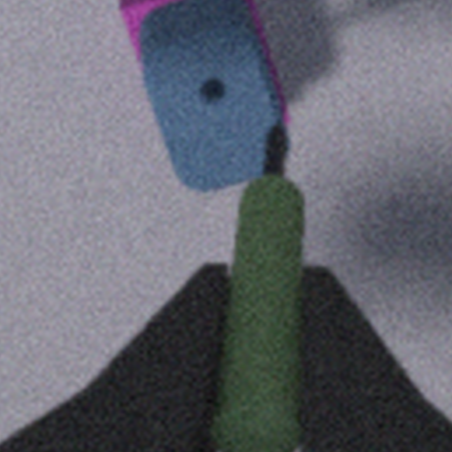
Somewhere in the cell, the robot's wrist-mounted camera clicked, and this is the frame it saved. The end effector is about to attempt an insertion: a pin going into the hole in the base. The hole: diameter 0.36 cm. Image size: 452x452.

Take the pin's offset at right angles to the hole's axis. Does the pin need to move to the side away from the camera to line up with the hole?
No
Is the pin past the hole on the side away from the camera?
Yes
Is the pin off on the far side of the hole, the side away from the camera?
Yes
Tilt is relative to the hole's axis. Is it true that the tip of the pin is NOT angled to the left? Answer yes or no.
yes
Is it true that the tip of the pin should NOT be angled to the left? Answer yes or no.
no
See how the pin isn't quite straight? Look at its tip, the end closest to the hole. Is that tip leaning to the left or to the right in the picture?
Right
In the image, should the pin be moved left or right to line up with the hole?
Left
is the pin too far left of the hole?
no
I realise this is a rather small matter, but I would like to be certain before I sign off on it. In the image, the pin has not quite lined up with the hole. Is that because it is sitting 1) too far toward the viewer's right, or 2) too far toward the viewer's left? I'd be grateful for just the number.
1
